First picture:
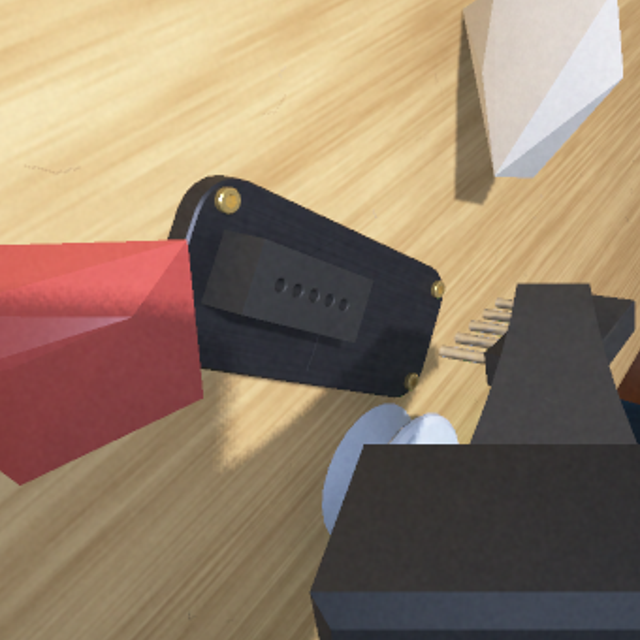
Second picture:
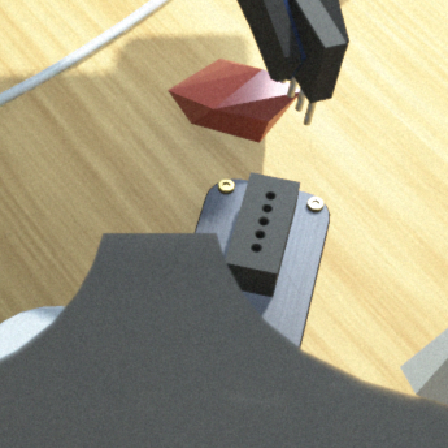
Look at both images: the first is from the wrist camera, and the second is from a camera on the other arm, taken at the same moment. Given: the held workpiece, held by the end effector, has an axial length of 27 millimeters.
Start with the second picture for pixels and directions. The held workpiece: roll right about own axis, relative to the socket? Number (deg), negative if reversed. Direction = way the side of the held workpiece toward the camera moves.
36
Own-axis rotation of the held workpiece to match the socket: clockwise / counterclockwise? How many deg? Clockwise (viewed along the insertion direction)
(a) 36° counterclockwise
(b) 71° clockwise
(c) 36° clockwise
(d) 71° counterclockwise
c
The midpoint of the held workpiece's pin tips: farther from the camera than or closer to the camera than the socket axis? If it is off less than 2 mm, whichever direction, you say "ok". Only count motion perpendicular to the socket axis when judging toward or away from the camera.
farther
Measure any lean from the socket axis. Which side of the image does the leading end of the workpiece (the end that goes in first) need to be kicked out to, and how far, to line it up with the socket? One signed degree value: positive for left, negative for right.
-4°
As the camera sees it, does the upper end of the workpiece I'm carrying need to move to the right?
No
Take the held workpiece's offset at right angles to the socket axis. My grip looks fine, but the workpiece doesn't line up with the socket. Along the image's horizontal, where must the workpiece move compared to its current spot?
To the left of it.
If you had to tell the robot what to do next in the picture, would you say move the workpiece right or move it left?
I'd say move it left.
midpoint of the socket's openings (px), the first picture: [314, 295]
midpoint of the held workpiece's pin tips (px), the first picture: [471, 325]
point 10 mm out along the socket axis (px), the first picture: [351, 305]
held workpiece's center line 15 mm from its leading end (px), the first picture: [546, 337]
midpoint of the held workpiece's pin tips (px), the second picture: [290, 94]
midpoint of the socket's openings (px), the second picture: [263, 221]
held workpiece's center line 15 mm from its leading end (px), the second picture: [302, 48]
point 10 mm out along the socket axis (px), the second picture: [267, 197]
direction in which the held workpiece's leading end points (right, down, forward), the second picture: [-0.09, 0.47, 0.88]
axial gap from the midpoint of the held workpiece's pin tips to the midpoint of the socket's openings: 42.0 mm
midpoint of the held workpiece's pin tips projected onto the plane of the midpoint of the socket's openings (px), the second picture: [273, 207]
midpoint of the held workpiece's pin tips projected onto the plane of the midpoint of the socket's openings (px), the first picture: [297, 281]
